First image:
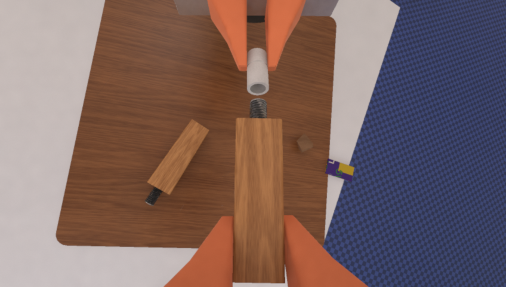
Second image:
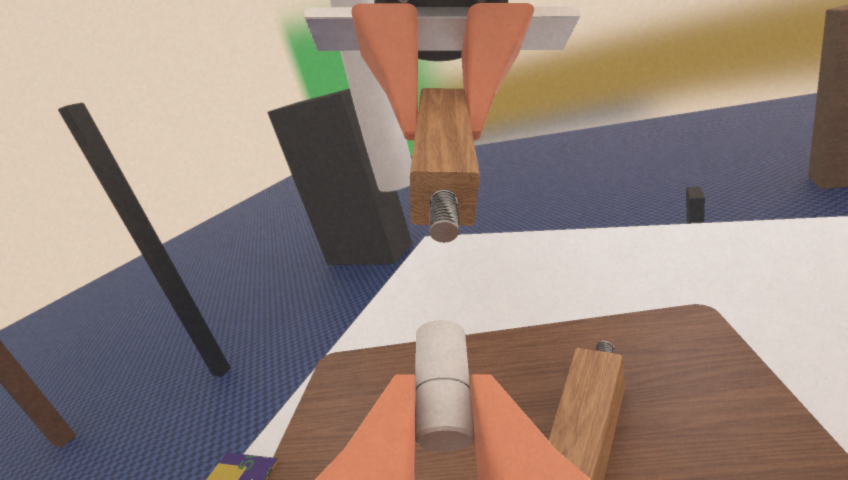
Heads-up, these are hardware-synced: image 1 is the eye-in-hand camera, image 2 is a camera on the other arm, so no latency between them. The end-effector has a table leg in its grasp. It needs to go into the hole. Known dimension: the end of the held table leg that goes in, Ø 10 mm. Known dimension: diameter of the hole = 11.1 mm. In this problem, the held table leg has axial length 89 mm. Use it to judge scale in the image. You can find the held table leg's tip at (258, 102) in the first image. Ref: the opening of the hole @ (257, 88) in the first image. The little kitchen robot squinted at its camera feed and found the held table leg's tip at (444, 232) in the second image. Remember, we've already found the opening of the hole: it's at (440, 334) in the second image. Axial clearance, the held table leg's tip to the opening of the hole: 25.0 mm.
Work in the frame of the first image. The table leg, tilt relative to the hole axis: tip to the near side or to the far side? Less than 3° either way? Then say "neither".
neither
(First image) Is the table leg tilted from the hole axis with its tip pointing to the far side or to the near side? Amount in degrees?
near side, 1°
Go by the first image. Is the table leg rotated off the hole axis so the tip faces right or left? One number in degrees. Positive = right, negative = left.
2
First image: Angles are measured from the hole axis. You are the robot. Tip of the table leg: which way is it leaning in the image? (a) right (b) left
a
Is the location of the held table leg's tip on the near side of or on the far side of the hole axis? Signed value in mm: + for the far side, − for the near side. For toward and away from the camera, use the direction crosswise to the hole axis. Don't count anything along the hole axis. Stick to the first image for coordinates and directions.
-20.0
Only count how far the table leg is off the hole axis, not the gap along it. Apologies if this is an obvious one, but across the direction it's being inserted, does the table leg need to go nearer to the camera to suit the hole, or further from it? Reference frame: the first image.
further
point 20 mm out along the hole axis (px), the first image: (258, 113)
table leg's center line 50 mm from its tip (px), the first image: (258, 188)
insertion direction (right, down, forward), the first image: [-0.02, -0.90, 0.44]
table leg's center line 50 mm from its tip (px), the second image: (442, 151)
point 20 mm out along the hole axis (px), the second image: (438, 284)
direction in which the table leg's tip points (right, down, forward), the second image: [-0.03, 0.66, -0.75]
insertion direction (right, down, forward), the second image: [0.00, 0.67, -0.74]
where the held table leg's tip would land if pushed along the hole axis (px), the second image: (448, 294)
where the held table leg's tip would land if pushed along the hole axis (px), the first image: (257, 69)
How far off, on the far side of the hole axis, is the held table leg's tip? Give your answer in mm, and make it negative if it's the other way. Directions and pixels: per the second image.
-19.8
